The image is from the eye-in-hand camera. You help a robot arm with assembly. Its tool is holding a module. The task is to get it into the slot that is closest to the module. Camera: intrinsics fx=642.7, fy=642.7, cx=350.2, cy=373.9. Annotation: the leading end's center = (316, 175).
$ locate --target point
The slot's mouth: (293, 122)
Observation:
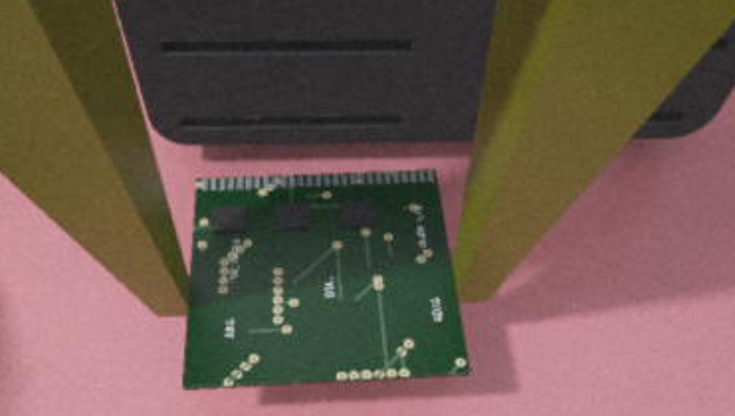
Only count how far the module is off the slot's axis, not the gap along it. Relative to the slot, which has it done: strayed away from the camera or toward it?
toward

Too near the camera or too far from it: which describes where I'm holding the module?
Too near the camera.

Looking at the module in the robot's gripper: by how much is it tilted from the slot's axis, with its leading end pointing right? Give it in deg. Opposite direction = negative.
0

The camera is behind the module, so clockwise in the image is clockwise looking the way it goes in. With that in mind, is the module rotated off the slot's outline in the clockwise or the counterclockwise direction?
It's rotated off in the counterclockwise direction.

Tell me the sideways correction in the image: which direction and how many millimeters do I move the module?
Left, 5.1 mm

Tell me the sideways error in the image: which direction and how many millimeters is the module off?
Right, 5.1 mm
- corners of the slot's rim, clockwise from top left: (180, 119), (404, 116), (403, 125), (182, 128)
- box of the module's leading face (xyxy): [199, 168, 432, 183]
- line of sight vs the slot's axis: 40 deg
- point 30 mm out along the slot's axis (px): (296, 212)
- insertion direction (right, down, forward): [-0.06, -0.88, 0.47]
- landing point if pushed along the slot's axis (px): (313, 109)
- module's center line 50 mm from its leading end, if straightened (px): (326, 362)
